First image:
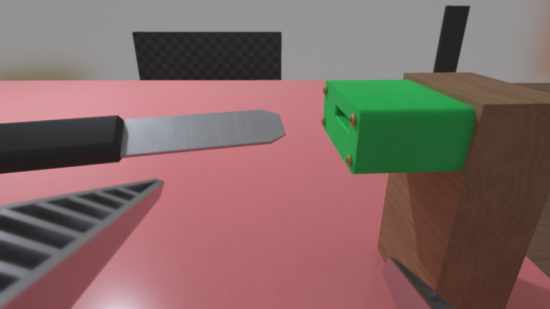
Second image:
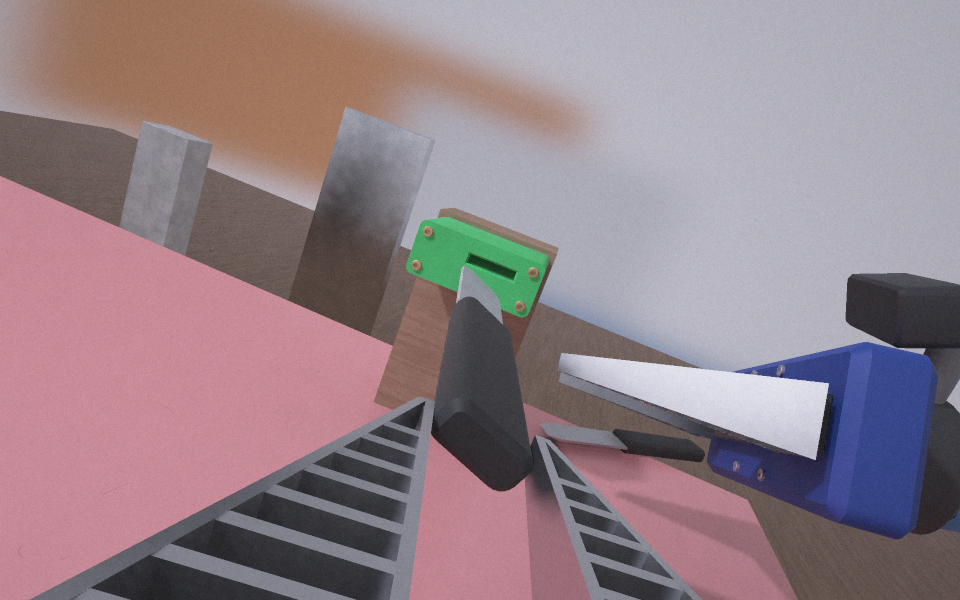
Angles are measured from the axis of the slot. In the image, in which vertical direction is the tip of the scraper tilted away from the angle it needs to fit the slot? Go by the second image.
Up
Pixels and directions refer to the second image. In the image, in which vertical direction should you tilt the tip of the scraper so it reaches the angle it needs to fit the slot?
Down
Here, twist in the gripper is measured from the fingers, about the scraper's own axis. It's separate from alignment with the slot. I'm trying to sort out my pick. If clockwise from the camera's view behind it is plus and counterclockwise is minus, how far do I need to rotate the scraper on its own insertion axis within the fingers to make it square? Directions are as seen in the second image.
-25°
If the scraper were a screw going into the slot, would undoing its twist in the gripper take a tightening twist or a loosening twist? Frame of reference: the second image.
It would take a loosening twist of 25 degrees.
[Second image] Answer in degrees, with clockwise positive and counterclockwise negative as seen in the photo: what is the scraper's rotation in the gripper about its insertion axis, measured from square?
+25°
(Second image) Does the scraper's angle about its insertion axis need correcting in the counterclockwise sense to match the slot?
Yes.
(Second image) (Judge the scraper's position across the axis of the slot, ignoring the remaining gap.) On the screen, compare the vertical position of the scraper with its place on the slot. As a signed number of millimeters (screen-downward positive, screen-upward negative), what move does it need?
-2 mm
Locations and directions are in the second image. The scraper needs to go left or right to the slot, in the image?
Right
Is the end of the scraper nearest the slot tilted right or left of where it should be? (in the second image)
left
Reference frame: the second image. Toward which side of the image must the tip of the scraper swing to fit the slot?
Right
